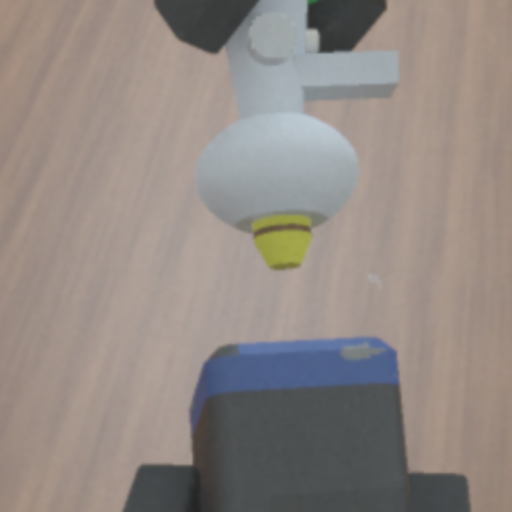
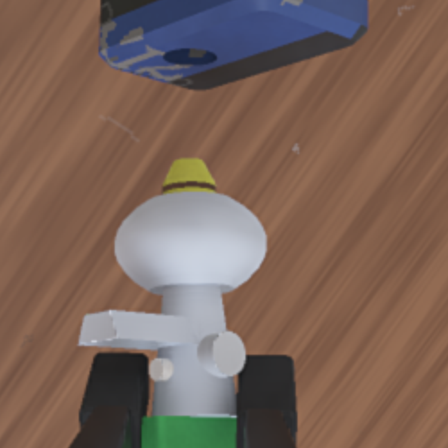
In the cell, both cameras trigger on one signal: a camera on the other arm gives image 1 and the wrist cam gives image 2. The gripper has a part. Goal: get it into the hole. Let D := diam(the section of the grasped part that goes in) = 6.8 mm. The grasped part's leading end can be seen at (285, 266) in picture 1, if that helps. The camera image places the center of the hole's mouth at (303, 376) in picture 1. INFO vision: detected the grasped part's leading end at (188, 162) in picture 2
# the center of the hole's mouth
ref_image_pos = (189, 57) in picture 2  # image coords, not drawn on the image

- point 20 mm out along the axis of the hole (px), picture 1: (289, 209)
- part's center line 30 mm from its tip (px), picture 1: (263, 18)
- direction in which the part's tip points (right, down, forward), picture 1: [0.09, 0.99, -0.09]
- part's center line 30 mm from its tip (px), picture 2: (194, 395)
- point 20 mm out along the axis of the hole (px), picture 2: (186, 210)
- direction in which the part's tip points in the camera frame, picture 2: [-0.03, -0.99, 0.14]
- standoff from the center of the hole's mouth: 13 mm
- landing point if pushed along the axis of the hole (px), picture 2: (190, 60)
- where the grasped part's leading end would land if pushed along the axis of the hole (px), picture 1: (294, 378)
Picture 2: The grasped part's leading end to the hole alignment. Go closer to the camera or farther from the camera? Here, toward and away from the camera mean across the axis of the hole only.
closer
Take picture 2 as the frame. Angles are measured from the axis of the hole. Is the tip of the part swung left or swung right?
It's swung left.
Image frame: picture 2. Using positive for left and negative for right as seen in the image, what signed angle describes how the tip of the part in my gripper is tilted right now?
3°
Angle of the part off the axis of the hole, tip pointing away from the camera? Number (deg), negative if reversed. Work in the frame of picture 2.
2
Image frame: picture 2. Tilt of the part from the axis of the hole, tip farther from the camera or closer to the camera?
farther
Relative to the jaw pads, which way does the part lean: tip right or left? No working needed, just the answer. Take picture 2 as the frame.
left
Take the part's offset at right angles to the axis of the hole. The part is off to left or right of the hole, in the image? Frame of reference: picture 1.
Left
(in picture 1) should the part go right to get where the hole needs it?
yes
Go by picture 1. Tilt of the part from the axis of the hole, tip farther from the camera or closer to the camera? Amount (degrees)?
farther, 3°
